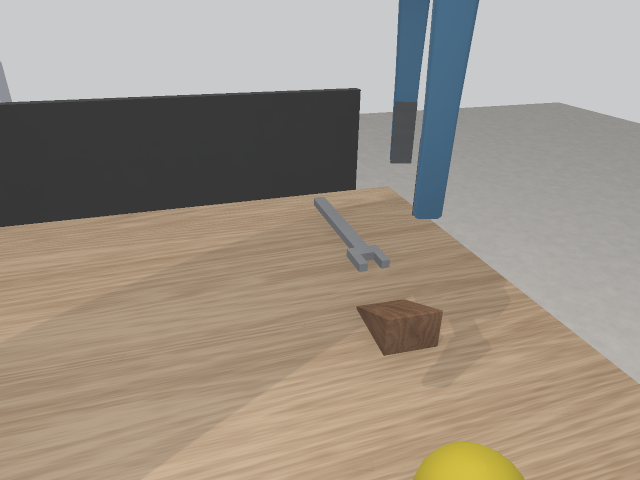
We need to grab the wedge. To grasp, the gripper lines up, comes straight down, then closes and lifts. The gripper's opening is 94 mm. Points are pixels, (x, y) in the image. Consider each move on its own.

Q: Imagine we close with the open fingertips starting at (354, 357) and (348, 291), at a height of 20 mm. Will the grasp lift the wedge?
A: No

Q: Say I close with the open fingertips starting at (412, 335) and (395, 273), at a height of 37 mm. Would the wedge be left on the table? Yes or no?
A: Yes
